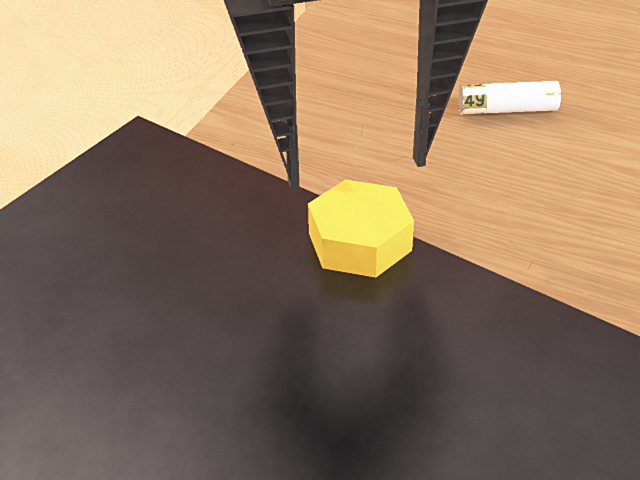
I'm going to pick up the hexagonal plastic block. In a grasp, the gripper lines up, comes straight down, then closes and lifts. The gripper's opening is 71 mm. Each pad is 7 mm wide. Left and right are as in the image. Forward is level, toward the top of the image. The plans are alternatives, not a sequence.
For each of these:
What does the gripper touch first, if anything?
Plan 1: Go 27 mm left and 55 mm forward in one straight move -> Nothing
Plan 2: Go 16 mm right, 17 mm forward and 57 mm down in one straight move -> The hexagonal plastic block
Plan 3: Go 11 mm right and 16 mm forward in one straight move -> Nothing
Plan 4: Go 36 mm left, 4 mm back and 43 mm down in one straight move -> The hexagonal plastic block
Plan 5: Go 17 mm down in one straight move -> Nothing
